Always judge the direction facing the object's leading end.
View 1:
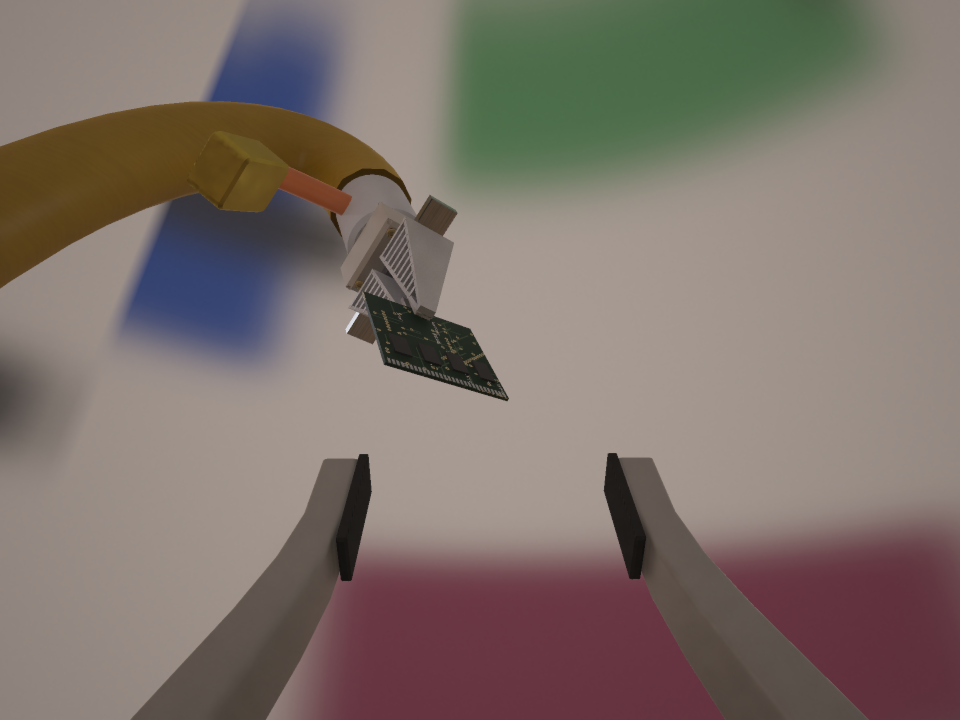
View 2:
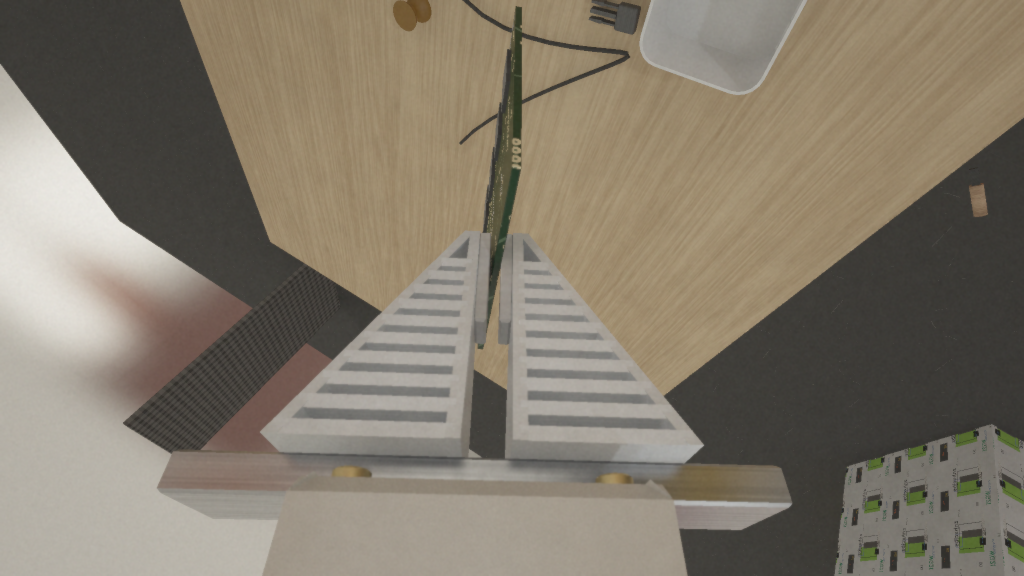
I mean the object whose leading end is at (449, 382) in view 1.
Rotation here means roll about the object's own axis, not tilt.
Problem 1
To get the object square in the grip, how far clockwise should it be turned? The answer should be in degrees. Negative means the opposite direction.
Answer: 6
